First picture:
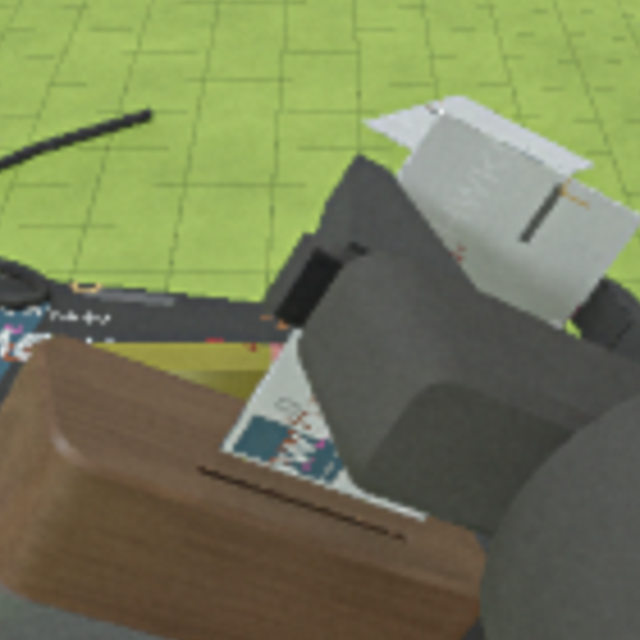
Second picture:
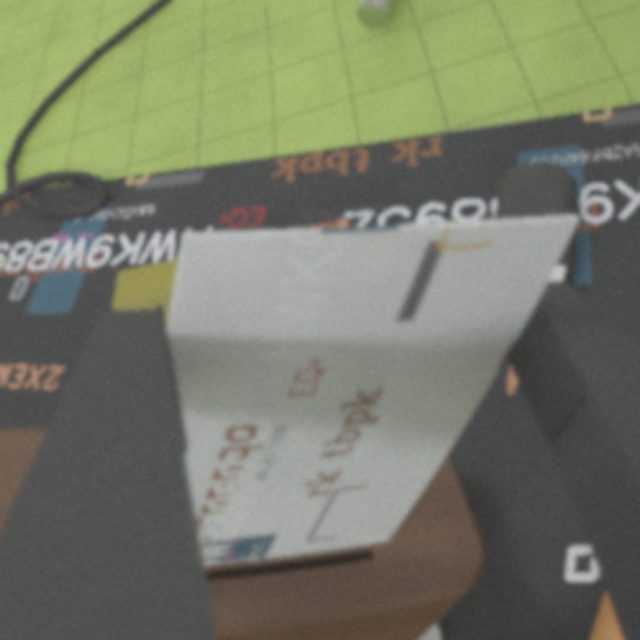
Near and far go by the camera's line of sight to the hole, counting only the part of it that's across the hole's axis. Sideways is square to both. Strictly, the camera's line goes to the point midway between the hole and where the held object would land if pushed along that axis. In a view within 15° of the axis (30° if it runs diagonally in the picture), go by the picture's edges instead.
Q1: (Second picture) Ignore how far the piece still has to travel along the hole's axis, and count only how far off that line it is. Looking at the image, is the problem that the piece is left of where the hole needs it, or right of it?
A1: It's right of it.

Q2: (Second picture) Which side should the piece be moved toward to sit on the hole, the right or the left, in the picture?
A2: left

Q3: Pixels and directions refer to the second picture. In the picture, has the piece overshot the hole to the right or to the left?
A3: It has overshot to the right.
